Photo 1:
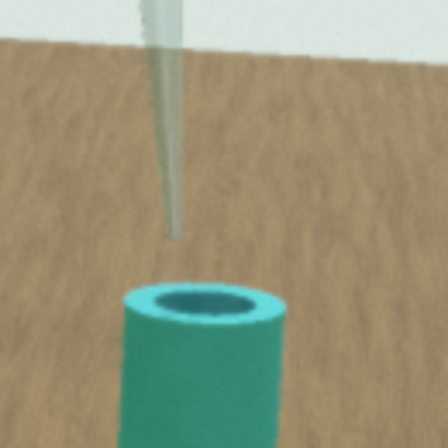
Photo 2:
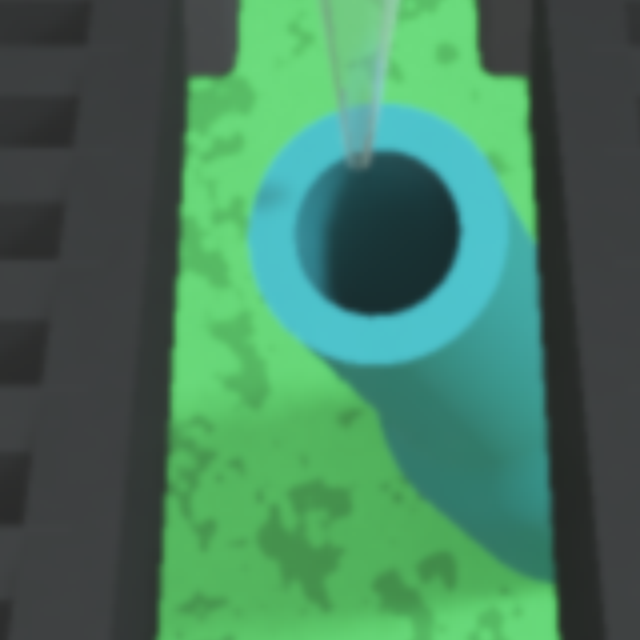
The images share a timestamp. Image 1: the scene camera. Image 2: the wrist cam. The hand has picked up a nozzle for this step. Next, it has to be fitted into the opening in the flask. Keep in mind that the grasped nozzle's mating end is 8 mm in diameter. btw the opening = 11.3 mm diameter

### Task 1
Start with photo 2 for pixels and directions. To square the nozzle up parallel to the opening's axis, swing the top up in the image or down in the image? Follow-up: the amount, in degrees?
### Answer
down, 8.2 deg
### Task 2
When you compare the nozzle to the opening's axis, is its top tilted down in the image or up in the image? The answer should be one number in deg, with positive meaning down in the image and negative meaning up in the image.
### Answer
-8.2
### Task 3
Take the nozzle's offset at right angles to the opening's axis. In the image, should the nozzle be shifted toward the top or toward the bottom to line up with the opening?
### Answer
Toward the bottom
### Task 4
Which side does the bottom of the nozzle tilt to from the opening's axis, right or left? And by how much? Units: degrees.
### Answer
left, 8.7 deg
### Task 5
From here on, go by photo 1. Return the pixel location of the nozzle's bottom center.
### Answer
x=175, y=238
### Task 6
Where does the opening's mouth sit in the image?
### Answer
x=205, y=303
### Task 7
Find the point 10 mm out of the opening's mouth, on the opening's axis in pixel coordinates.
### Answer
x=210, y=213
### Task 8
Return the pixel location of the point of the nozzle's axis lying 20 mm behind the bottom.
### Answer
x=164, y=54
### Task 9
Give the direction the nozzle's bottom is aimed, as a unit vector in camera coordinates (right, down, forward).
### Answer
[0.06, 1.00, 0.05]
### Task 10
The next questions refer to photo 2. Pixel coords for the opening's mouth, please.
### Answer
x=377, y=232
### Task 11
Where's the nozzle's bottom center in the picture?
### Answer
x=358, y=157
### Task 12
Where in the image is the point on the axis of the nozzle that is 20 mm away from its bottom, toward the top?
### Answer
x=358, y=42
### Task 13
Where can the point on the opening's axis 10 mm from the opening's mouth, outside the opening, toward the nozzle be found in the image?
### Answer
x=354, y=203
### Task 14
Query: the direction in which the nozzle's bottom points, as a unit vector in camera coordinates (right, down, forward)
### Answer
[0.00, 0.48, 0.88]
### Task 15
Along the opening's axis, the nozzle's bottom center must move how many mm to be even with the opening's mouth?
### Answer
7 mm
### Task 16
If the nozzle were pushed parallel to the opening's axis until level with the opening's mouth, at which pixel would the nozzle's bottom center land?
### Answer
x=373, y=178
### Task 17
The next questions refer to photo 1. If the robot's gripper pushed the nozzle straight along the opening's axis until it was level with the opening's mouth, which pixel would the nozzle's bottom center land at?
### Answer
x=172, y=300
